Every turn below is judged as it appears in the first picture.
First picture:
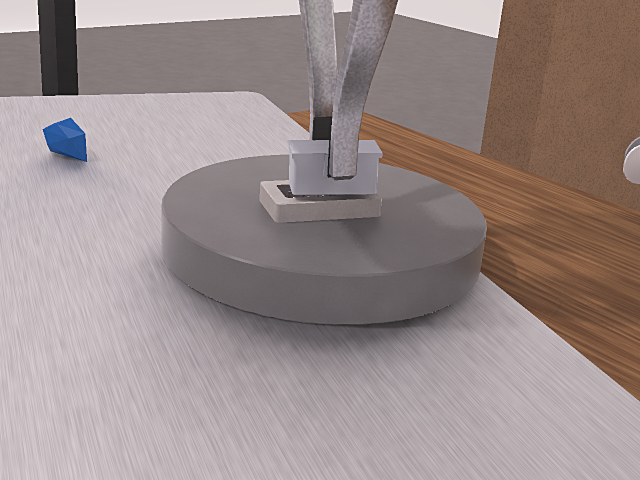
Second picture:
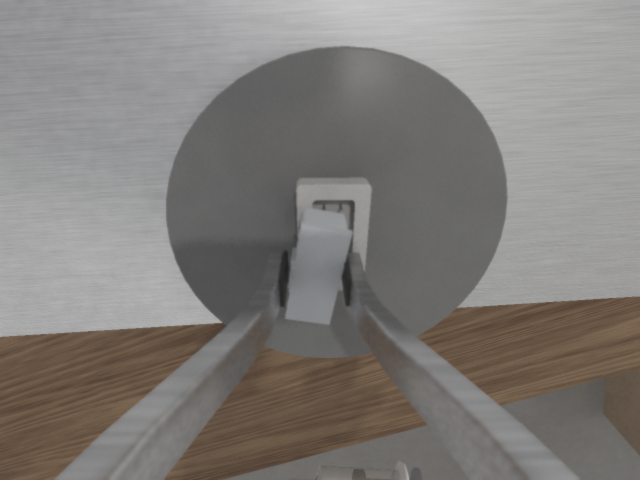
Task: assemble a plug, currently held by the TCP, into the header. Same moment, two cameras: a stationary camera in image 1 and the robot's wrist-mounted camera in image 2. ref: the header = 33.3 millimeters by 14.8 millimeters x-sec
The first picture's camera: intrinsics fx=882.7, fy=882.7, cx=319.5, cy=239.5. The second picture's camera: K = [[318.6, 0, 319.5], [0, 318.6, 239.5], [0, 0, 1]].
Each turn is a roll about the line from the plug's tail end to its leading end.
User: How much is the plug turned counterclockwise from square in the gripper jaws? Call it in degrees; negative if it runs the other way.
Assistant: -10

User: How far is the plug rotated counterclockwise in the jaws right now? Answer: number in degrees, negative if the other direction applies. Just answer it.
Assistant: -10
